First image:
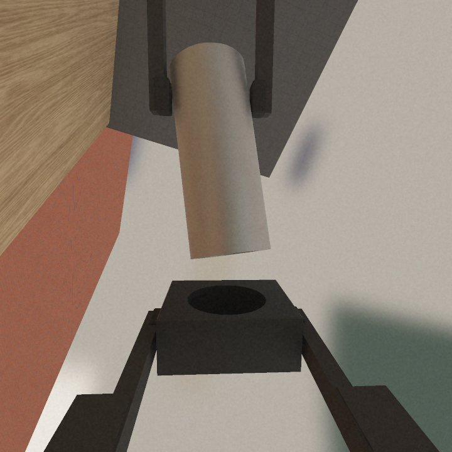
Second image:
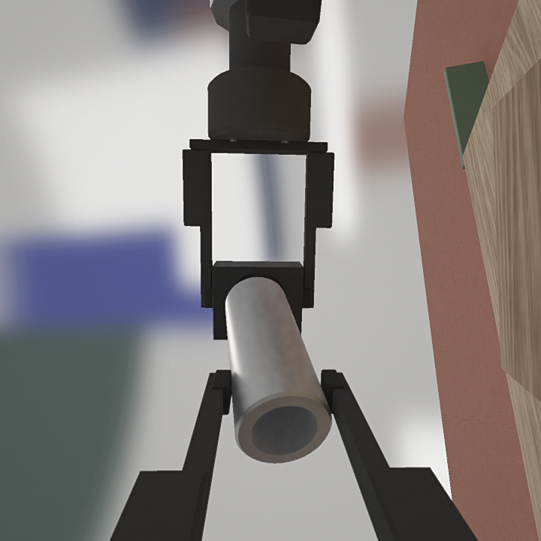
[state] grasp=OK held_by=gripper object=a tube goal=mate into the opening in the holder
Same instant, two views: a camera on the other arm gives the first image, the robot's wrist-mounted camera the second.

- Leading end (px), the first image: (230, 254)
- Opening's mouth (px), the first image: (226, 298)
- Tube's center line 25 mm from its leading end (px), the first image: (224, 202)
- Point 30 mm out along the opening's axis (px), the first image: (227, 237)
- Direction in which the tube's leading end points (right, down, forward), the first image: [0.13, 0.99, -0.11]
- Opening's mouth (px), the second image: (258, 300)
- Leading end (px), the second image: (256, 304)
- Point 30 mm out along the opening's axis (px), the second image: (258, 313)
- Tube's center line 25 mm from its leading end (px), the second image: (261, 327)
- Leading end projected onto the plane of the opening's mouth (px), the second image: (256, 295)
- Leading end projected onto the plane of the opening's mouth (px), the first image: (230, 300)
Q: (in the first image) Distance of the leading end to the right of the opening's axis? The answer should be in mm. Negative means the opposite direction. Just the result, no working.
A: 2
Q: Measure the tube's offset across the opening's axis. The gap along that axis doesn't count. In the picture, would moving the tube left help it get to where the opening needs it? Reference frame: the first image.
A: Yes
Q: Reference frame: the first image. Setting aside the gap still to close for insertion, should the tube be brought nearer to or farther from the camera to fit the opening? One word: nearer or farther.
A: farther
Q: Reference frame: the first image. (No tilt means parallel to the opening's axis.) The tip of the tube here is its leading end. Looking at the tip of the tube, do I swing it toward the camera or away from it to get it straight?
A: Away
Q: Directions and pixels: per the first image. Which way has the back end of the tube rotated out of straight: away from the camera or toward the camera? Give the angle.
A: Away from the camera, 14°
